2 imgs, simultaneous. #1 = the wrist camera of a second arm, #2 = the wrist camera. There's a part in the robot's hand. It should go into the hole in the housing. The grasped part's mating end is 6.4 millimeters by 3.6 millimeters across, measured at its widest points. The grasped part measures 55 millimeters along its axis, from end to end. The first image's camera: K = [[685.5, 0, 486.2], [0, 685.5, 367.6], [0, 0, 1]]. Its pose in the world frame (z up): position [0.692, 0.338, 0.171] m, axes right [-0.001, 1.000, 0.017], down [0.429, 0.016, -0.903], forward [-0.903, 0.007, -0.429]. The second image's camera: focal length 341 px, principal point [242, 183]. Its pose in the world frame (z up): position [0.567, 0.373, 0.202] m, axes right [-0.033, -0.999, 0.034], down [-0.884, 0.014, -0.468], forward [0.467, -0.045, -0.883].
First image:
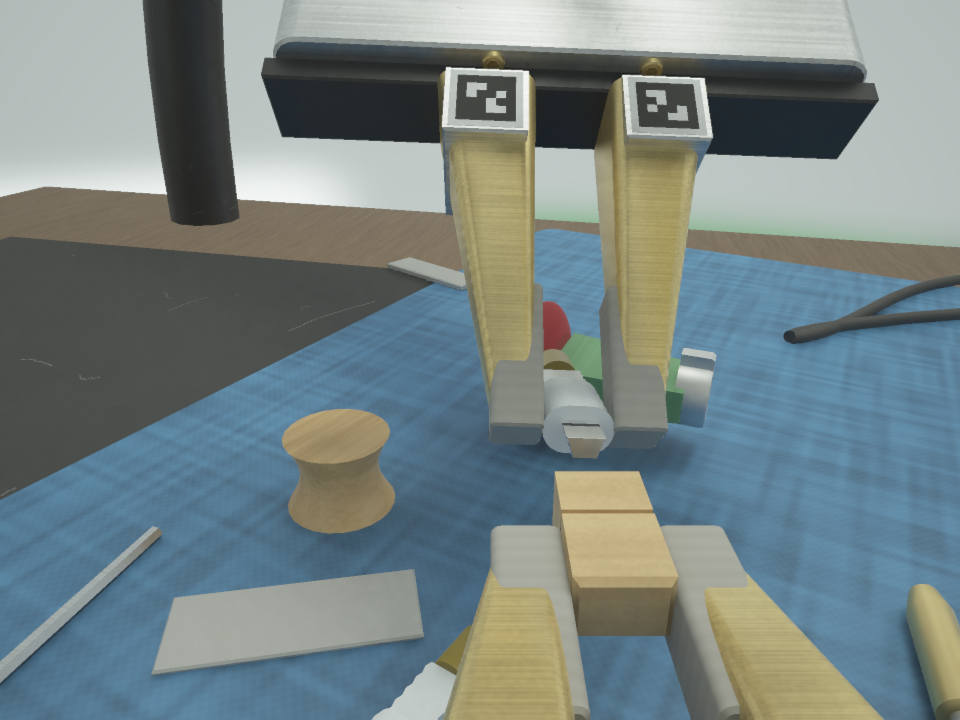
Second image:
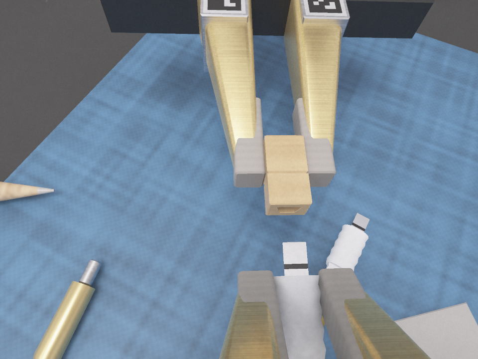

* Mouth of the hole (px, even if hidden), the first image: [594, 496]
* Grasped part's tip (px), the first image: [585, 448]
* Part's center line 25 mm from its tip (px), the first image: [567, 402]
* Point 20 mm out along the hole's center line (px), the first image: [578, 431]
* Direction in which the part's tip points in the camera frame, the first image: [0.00, 0.25, -0.97]
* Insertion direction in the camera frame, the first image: [0.00, 0.40, -0.92]
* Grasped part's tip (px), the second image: [293, 242]
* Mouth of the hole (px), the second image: [288, 210]
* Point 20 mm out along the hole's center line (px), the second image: [295, 278]
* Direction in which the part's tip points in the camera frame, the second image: [-0.03, -0.96, 0.29]
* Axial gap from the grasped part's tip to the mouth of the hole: 11 mm
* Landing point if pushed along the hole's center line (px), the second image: [289, 207]
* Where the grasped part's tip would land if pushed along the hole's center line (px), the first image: [595, 484]

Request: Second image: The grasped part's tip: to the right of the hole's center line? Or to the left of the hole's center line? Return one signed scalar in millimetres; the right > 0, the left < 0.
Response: 0

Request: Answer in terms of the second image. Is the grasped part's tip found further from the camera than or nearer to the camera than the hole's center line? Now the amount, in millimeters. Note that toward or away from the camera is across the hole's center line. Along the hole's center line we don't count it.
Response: Nearer, 2 mm

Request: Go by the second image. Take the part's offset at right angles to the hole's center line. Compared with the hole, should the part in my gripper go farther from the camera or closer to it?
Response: It should go farther from the camera.

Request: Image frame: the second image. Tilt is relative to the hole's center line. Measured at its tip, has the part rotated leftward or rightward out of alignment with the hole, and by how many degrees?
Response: Rightward, 2°

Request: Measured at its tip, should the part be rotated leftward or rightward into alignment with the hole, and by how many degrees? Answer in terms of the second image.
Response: Leftward, 2°

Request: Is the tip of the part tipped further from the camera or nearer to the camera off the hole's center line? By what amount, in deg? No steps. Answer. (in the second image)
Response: Nearer, 9°

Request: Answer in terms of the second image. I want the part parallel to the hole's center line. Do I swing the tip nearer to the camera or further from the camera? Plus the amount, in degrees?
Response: Further, 9°

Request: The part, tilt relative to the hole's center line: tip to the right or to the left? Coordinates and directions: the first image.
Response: Right

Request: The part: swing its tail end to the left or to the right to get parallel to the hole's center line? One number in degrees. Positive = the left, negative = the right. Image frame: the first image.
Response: -3
